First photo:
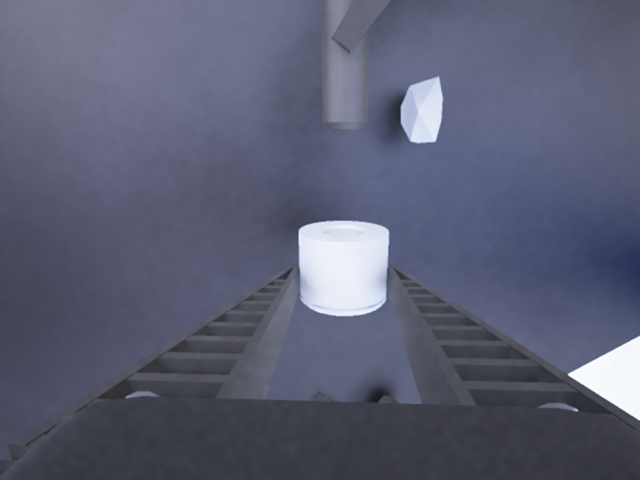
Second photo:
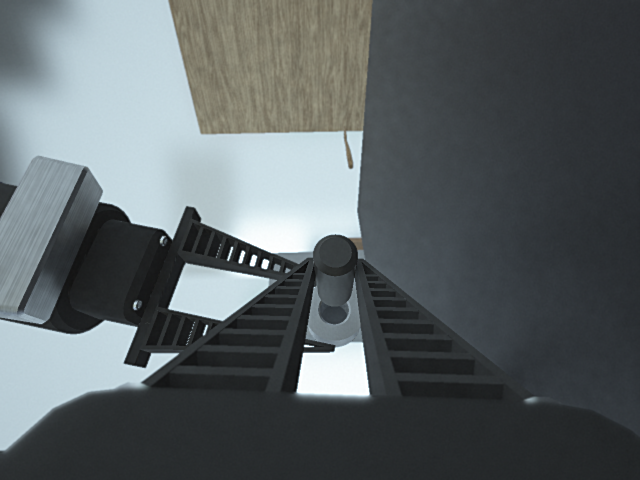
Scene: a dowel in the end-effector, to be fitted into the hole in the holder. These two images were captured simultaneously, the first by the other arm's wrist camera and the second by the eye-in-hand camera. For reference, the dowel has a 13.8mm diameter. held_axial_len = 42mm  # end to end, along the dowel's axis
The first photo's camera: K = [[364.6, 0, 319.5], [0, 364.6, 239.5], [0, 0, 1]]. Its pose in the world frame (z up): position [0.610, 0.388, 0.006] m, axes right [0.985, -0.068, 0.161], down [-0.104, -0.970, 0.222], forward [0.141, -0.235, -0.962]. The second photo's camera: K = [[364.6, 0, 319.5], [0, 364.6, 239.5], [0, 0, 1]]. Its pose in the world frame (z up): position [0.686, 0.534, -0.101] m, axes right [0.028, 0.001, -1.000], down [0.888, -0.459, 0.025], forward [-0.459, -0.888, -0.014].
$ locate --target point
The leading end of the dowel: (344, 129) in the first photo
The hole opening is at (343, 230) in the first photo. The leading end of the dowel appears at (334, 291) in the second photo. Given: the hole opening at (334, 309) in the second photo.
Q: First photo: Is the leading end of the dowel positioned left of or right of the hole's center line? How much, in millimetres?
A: 0.0 mm

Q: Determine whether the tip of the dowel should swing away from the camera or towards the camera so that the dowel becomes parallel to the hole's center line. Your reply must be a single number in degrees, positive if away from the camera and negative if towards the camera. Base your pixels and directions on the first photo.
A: 0

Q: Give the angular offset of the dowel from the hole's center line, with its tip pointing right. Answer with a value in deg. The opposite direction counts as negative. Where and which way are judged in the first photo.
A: 0

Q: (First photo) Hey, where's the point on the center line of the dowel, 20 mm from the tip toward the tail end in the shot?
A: (345, 58)

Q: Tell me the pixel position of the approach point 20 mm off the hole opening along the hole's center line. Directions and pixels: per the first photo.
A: (344, 168)

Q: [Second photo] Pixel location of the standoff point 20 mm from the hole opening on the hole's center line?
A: (334, 298)

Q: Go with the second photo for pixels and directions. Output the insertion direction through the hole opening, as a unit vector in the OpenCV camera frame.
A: [0.03, 0.41, 0.91]

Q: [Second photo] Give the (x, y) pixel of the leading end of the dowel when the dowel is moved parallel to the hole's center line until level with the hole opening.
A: (334, 309)

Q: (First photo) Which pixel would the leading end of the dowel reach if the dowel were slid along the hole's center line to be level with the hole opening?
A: (343, 230)
